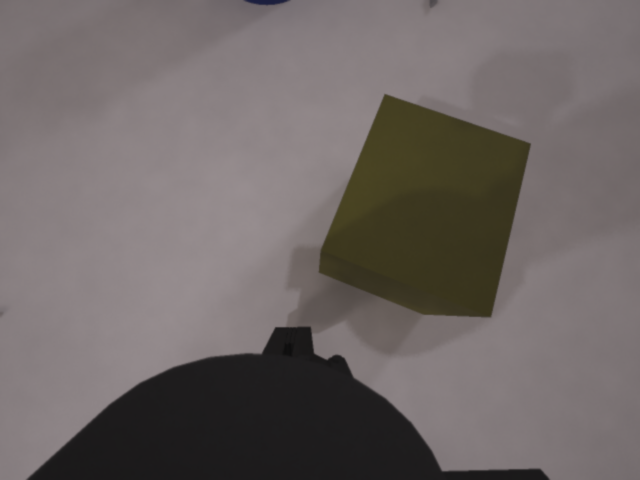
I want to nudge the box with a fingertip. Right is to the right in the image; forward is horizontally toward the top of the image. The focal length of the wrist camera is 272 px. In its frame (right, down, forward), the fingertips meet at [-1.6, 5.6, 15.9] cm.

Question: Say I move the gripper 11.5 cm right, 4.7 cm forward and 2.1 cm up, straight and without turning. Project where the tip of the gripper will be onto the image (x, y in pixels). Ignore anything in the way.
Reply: [498, 249]

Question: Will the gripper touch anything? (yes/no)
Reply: yes
